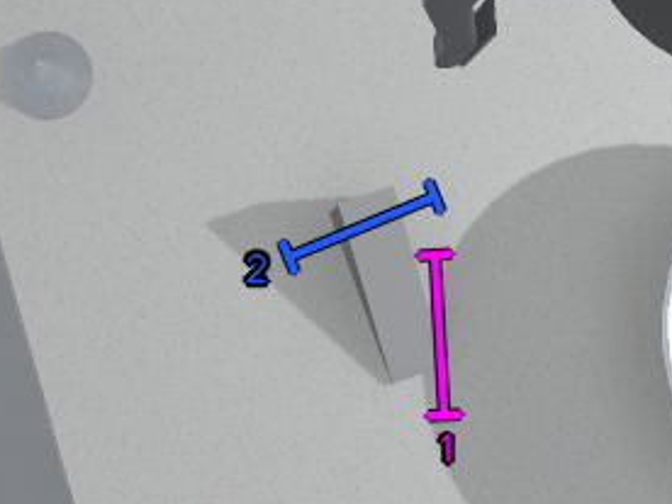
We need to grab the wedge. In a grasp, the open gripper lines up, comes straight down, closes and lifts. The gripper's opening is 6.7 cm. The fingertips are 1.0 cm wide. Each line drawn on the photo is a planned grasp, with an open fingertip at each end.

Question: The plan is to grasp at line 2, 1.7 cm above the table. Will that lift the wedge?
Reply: Yes
